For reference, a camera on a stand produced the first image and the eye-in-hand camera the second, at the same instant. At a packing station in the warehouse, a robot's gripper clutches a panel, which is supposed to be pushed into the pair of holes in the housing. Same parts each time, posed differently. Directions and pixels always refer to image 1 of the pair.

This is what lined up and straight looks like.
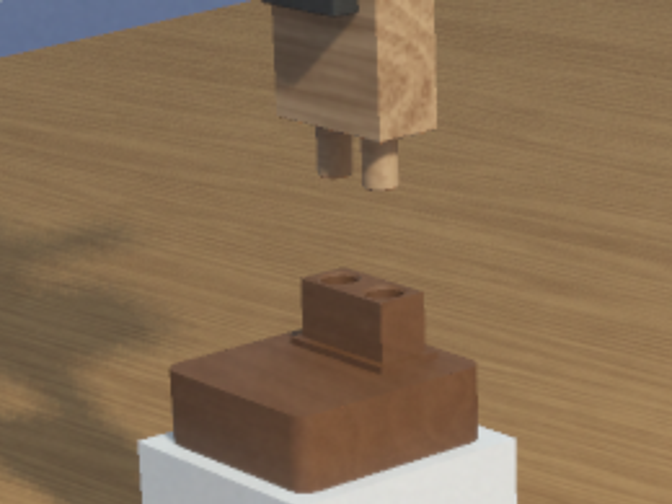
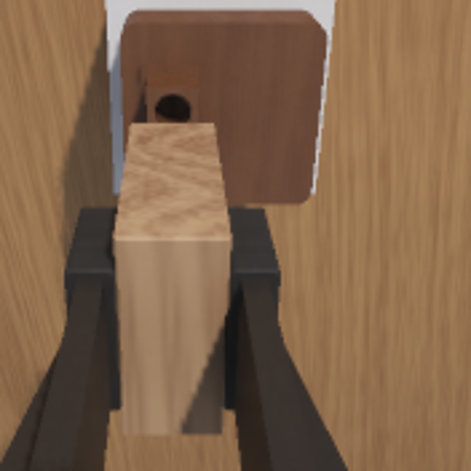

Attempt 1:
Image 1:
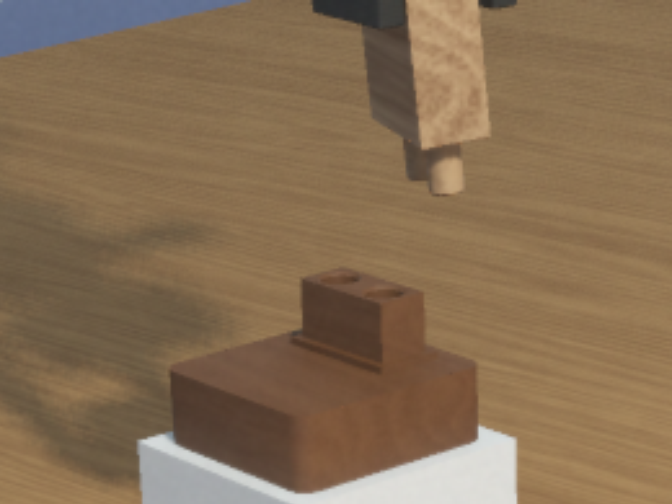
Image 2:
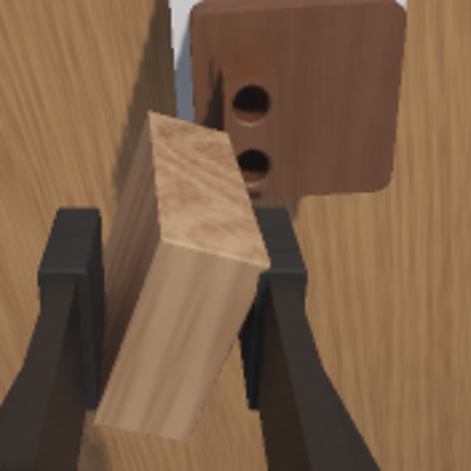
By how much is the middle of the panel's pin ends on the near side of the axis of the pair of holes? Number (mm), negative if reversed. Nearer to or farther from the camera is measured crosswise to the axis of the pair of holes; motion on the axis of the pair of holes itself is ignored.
-14.7
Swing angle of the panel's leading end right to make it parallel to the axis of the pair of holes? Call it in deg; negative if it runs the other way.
-4
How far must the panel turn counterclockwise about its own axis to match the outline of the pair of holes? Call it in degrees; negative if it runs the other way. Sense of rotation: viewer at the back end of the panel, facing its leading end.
22
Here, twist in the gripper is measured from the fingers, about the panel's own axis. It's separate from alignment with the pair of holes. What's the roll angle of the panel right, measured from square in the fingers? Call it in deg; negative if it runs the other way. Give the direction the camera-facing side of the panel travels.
-18

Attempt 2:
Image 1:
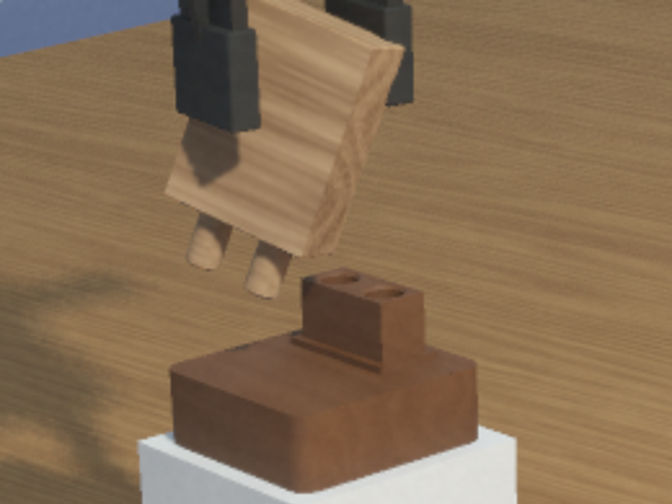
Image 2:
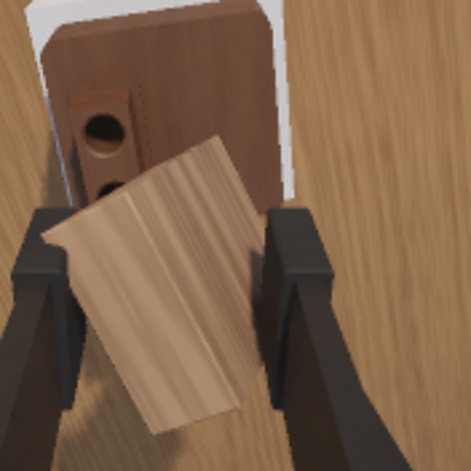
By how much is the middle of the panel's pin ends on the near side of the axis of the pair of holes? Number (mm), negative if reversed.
7.0
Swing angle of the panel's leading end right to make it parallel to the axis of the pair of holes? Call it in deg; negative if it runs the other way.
21
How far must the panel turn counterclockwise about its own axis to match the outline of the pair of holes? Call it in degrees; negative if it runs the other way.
-23
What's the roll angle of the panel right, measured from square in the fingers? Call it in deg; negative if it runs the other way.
29

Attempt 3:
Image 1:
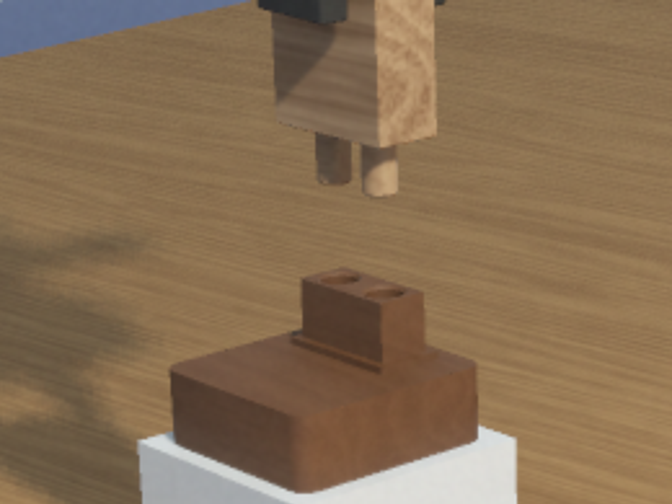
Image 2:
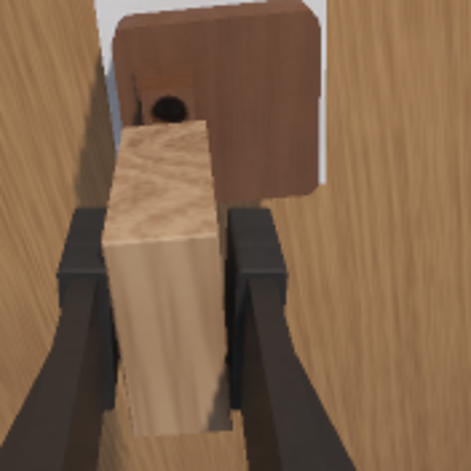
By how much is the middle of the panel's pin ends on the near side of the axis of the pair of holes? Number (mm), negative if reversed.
0.2
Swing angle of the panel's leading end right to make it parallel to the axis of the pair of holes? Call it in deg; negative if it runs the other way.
0
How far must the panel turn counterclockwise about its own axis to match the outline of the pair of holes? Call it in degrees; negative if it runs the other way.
0
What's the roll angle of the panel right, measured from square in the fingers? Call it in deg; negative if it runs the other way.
6

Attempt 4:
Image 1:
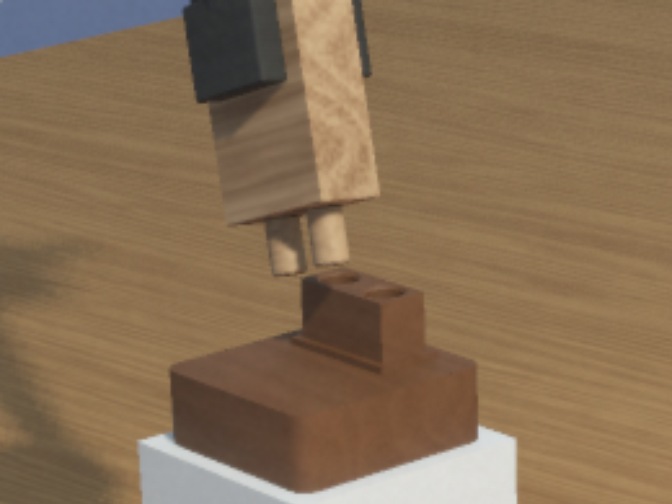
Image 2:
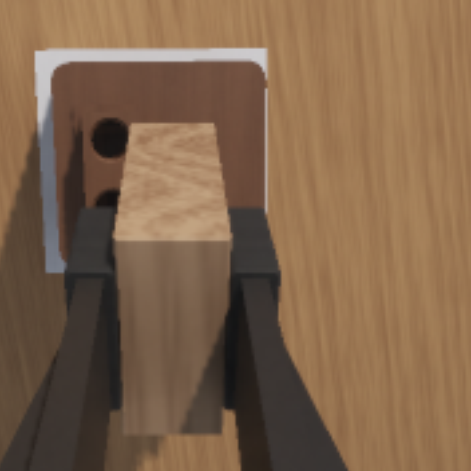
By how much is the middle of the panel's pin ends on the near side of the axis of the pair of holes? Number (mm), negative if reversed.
7.2
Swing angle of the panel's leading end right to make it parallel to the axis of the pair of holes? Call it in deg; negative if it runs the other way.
-6
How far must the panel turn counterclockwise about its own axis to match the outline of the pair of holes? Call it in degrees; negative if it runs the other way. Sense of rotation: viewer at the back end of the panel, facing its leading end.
0
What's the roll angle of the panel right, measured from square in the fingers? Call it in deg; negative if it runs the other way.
0
